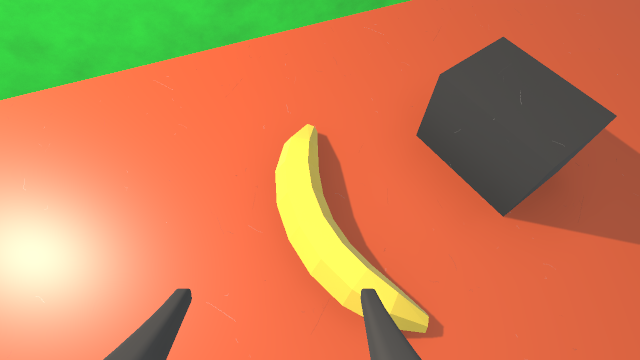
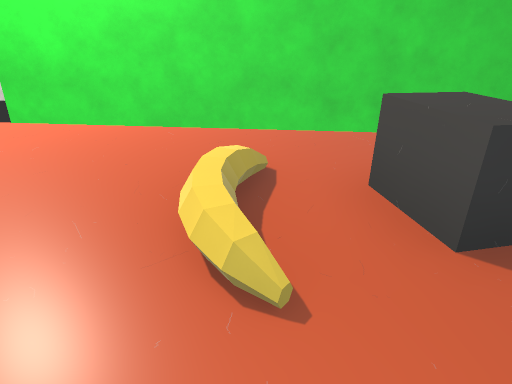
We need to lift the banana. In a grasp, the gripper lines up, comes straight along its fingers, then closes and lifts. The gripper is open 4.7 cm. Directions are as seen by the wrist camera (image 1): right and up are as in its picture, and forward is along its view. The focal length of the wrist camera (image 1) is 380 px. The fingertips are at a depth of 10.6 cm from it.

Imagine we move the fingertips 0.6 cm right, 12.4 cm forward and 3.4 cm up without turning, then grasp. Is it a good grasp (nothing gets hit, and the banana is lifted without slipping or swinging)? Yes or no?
Yes

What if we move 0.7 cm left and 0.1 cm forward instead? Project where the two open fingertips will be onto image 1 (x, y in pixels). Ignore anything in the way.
[168, 293] and [335, 293]

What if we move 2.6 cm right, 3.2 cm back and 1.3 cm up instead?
[270, 275] and [512, 276]
